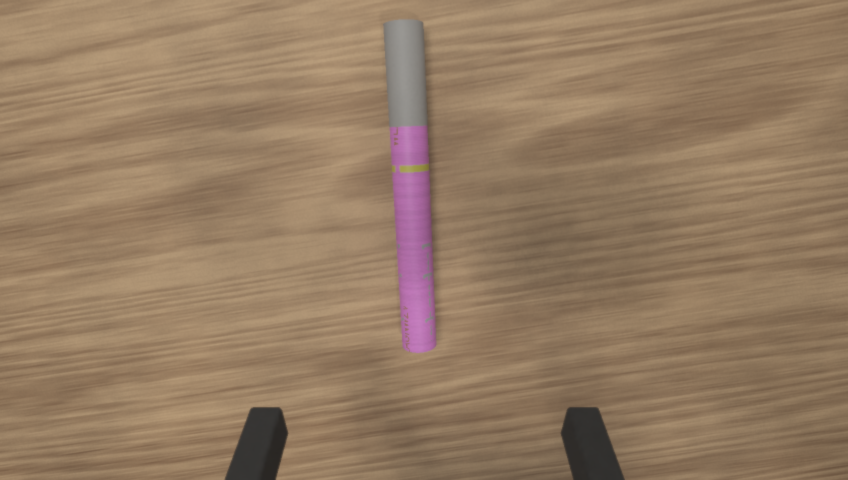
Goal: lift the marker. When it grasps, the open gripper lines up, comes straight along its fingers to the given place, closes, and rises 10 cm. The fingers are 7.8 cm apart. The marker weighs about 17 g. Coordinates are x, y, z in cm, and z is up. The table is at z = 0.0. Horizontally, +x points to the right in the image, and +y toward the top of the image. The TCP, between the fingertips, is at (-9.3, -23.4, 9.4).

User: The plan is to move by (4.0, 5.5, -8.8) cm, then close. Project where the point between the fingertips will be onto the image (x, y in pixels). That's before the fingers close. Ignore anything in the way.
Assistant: (516, 187)

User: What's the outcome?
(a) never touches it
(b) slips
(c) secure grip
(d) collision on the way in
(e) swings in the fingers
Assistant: d

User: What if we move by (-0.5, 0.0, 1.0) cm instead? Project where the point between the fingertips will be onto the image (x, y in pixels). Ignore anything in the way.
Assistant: (407, 443)

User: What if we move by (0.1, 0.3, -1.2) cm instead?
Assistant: (427, 389)

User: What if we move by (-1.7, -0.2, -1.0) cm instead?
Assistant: (368, 405)

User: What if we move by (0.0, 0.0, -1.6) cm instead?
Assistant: (424, 390)
